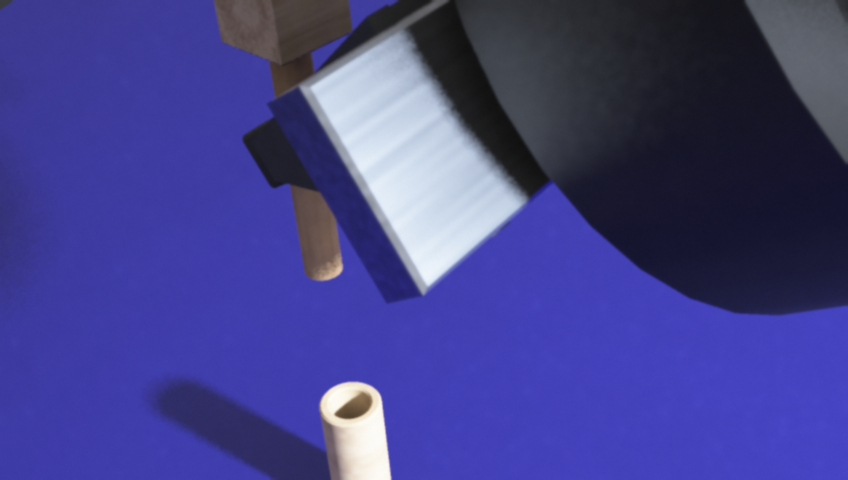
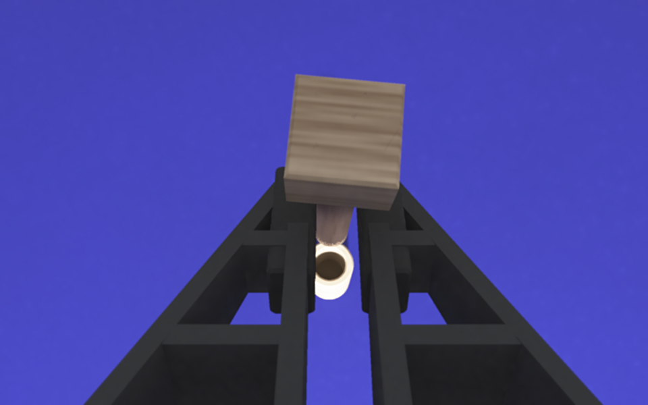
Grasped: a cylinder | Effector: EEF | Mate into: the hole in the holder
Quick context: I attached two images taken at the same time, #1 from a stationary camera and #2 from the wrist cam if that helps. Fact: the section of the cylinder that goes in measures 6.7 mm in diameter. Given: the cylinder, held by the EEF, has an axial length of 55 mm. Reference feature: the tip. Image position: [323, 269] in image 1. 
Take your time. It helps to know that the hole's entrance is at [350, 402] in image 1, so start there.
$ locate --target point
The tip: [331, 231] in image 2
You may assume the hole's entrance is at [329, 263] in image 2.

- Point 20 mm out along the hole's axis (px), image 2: [330, 250]
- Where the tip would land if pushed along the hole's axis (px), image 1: [342, 398]
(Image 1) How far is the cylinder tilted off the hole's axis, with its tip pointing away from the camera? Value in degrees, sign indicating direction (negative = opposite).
-3
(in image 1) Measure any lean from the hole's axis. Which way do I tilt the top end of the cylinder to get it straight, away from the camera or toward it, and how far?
Toward the camera, 3 degrees
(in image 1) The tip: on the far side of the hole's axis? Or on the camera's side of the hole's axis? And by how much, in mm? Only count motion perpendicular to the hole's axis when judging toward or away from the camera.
Far side, 1.5 mm
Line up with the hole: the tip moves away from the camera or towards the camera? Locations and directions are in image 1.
Towards
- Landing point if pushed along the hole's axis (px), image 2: [330, 256]
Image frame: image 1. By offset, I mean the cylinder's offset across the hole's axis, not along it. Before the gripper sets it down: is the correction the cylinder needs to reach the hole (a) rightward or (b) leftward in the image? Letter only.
a
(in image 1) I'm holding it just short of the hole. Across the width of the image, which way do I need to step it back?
To the right.
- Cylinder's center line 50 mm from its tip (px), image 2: [344, 142]
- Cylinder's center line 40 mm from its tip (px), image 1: [290, 61]
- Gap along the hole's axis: 32.0 mm
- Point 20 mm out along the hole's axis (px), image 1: [338, 324]
